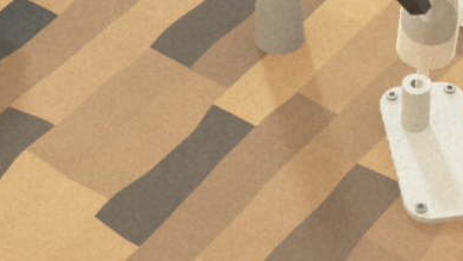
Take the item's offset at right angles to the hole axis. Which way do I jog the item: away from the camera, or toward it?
away
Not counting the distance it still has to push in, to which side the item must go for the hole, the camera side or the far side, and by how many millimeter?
To the far side, 8 mm.
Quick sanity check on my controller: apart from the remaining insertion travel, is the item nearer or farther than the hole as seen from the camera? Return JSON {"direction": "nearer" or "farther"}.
{"direction": "nearer"}
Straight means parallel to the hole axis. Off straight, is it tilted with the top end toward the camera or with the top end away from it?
Top toward
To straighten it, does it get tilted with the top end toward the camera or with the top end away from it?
Top away
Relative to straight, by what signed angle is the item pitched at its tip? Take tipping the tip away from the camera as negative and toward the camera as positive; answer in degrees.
-2.0°
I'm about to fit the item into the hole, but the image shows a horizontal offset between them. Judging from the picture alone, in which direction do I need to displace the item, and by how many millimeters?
Left, 1 mm.
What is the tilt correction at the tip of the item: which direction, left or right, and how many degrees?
Right, 3.7°
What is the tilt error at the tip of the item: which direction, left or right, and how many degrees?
Left, 3.7°
